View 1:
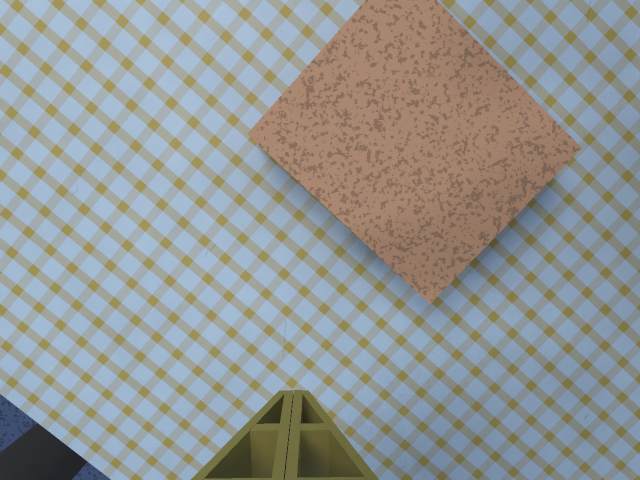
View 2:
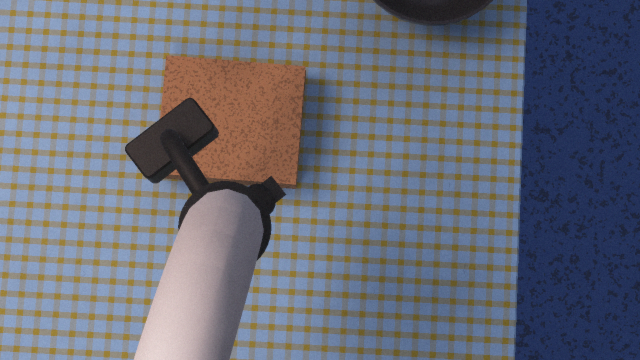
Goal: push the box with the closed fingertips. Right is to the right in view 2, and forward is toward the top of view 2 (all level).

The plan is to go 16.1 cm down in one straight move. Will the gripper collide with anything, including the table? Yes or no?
Yes
